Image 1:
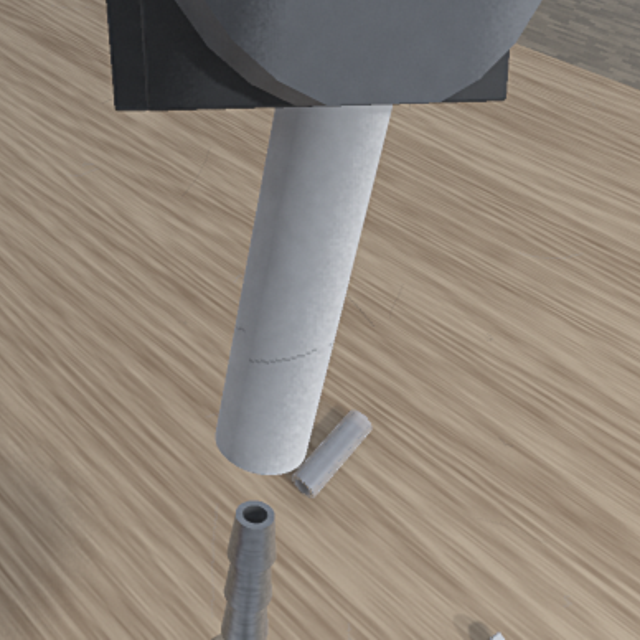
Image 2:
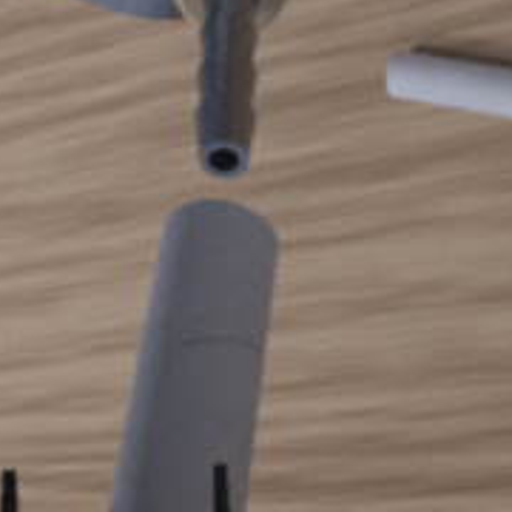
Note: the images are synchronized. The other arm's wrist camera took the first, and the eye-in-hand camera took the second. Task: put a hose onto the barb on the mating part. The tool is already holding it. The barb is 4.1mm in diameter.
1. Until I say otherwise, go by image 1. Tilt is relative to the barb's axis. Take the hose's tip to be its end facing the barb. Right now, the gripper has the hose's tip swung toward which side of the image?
Left
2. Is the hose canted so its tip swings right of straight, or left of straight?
Left
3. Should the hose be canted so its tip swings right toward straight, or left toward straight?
Right
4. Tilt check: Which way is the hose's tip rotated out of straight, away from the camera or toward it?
The tip is rotated 3.5° away from the camera.
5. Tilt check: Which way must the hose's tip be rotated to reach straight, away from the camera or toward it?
The tip must be rotated 3.5° toward the camera.
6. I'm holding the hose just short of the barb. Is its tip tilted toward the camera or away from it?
Away from the camera.
